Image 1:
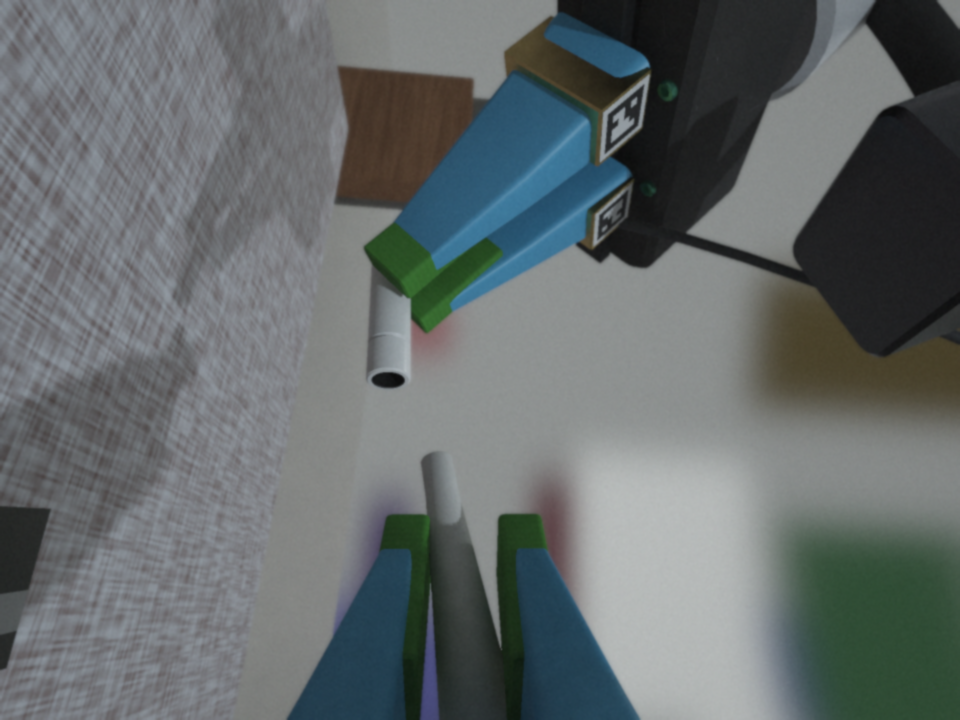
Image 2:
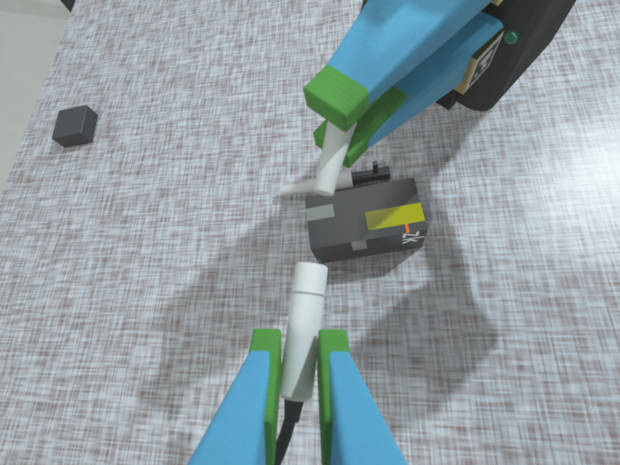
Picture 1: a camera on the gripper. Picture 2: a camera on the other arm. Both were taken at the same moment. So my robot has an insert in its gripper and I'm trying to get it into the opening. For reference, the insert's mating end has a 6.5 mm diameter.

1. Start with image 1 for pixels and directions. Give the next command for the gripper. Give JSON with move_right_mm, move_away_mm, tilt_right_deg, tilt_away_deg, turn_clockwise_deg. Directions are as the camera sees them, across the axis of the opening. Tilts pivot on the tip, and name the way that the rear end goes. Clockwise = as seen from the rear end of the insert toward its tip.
{"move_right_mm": -10.2, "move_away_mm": 2.8, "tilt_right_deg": -6, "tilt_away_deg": 9, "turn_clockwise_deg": 0}
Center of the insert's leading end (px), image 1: [436, 459]
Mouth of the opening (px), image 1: [388, 380]
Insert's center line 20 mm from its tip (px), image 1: [451, 554]
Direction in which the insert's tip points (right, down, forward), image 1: [-0.19, -0.74, 0.65]
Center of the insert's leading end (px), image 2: [322, 193]
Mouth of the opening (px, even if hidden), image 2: [312, 265]
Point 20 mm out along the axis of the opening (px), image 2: [320, 205]
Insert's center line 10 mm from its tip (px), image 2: [331, 161]
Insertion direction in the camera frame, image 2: [-0.14, 0.96, -0.25]
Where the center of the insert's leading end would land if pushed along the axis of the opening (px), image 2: [313, 259]
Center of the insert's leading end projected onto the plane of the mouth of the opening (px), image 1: [433, 373]
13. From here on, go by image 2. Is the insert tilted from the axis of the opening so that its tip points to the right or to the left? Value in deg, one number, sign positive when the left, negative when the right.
7
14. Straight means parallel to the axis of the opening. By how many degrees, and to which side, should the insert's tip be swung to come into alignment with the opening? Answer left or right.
7 degrees, right
